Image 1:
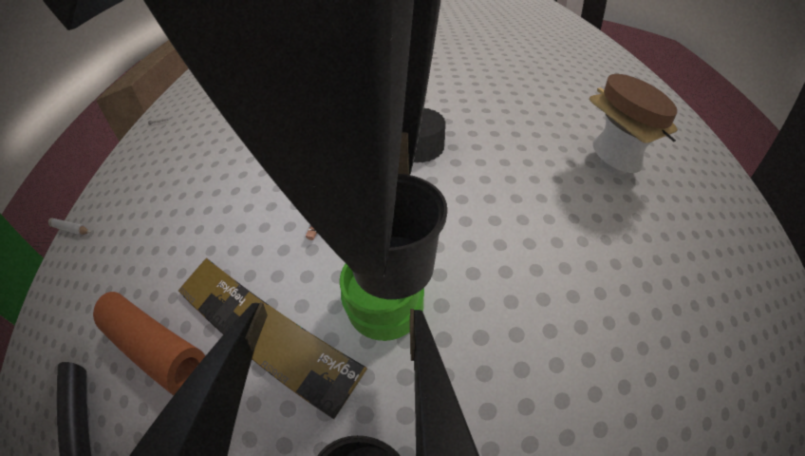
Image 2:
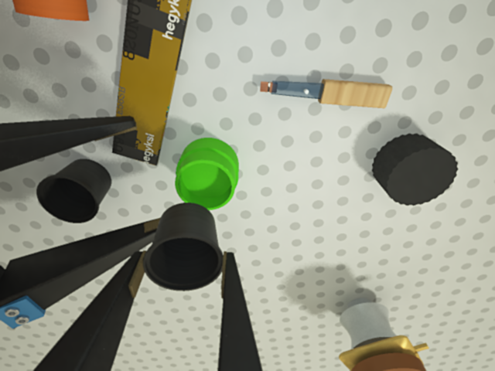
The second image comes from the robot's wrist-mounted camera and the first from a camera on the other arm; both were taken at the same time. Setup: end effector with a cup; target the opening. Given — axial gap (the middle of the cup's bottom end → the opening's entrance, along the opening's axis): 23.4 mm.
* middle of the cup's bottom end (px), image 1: (393, 265)
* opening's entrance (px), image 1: (379, 277)
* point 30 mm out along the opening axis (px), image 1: (370, 236)
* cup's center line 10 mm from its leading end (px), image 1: (391, 247)
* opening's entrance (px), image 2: (205, 186)
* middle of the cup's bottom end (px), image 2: (187, 224)
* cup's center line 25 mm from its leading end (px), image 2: (185, 259)
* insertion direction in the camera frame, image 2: [0.00, -0.53, 0.85]
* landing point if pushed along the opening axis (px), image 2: (194, 199)
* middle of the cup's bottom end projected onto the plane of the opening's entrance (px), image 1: (397, 294)
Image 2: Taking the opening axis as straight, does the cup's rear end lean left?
no
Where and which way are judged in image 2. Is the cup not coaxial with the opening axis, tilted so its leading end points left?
yes
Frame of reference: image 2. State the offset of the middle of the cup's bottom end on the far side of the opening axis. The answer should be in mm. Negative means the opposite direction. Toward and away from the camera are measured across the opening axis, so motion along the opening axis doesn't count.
11
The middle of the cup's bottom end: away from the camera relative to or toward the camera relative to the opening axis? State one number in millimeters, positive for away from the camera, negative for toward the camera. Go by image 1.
-10
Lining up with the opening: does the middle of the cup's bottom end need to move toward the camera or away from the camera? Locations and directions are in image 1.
away
